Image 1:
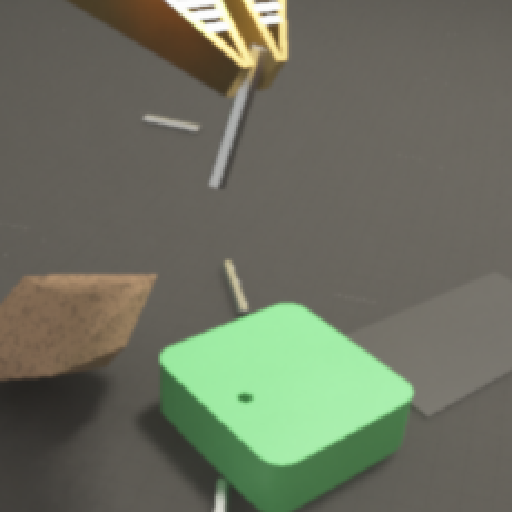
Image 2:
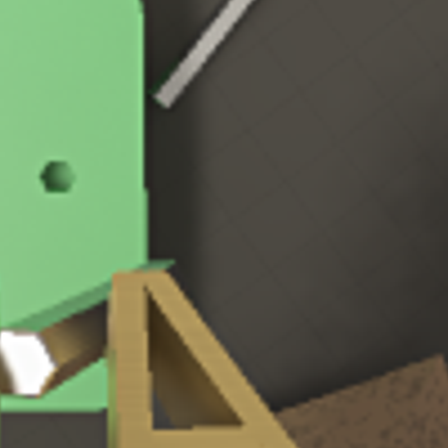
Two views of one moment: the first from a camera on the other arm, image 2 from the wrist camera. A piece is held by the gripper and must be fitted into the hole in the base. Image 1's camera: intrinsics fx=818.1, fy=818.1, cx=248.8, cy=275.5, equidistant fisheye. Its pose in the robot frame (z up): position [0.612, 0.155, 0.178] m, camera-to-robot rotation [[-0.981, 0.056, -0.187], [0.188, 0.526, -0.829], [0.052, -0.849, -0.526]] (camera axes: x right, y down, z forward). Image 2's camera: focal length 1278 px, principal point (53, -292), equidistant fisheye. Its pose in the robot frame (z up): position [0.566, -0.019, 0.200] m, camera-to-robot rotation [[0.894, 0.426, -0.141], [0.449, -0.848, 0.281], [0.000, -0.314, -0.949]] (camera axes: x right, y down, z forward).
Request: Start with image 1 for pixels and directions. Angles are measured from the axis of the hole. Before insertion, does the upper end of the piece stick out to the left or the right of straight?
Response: right
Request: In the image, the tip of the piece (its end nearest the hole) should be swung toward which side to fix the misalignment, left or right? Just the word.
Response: right
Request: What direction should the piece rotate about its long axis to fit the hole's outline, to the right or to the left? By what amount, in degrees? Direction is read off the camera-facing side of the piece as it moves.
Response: Unclear from this view: somewhere between 15 degrees left and 15 degrees right. I'd look again from closer, or from another side.
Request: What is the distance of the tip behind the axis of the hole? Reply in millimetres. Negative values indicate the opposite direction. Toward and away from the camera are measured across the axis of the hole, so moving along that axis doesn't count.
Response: -0.3
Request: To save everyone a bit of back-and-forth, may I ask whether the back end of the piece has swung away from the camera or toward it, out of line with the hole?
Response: Away
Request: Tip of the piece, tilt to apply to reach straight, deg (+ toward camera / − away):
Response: -11°
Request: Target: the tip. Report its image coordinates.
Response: (216, 186)
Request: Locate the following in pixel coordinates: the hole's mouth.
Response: (245, 397)
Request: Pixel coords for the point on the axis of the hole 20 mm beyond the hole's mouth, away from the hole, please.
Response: (248, 343)
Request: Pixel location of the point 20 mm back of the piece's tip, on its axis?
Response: (239, 111)
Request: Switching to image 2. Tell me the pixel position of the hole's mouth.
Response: (57, 177)
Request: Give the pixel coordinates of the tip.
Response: (162, 285)
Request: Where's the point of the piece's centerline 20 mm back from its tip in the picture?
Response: (97, 322)
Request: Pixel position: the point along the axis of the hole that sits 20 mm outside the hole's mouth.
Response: (58, 184)
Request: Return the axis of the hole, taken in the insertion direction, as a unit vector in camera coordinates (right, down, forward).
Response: [0.00, 0.31, 0.95]
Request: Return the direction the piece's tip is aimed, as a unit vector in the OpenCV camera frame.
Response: [0.31, 0.30, 0.90]
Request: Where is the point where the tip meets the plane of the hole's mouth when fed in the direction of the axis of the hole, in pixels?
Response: (121, 222)
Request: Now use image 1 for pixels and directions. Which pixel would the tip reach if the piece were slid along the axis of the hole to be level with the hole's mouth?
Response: (209, 396)
